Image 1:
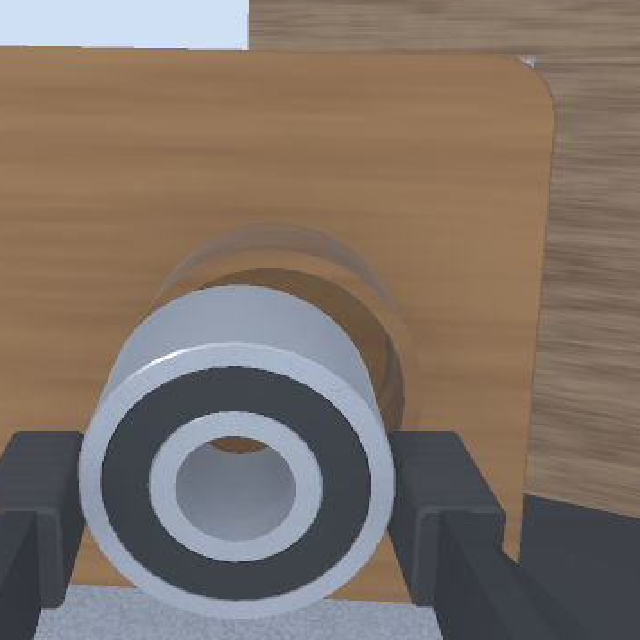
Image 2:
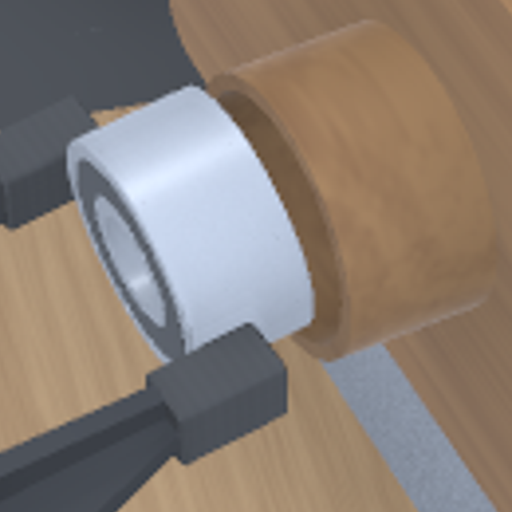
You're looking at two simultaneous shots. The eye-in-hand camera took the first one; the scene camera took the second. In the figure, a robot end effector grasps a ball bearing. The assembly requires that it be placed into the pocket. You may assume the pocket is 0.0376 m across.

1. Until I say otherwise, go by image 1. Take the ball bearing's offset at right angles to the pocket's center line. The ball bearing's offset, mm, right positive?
-4.2 mm
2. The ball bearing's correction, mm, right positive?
4.2 mm
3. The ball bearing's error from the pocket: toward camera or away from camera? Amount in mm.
Away from camera, 1.4 mm.
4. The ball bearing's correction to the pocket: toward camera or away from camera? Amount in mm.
Toward camera, 1.4 mm.
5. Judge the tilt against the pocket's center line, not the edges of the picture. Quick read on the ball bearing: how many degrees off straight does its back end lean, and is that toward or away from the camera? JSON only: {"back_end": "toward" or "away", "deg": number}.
{"back_end": "away", "deg": 6}
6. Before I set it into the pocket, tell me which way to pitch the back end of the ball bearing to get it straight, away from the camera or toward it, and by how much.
Toward the camera by 6°
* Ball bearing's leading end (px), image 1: [239, 409]
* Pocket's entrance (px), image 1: [270, 396]
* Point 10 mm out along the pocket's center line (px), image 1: [269, 427]
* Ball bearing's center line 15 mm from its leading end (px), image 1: [236, 473]
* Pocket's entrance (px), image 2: [274, 217]
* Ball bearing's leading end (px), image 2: [245, 205]
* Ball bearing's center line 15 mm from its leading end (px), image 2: [149, 251]
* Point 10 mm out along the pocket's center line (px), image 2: [209, 241]
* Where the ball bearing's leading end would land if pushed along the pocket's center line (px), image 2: [259, 200]
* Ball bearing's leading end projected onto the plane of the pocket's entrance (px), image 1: [240, 403]
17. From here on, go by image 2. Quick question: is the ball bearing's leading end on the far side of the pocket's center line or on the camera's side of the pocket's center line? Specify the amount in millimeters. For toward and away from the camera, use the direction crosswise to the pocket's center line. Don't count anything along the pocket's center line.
Far side, 3.3 mm
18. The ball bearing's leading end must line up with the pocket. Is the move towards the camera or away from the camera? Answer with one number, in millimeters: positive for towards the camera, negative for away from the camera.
3.3
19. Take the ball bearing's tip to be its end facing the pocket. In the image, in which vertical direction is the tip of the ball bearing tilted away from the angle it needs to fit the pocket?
Up
